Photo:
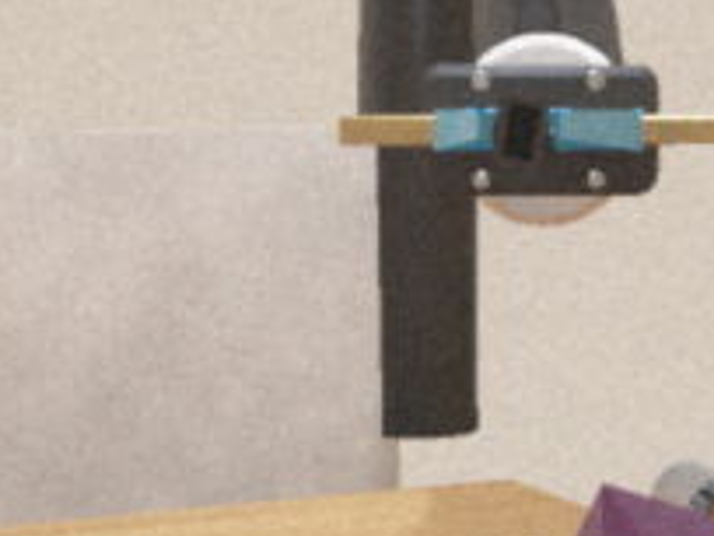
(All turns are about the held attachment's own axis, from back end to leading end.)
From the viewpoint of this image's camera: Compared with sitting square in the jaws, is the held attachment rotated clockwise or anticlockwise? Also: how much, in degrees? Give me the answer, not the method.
clockwise, 9°
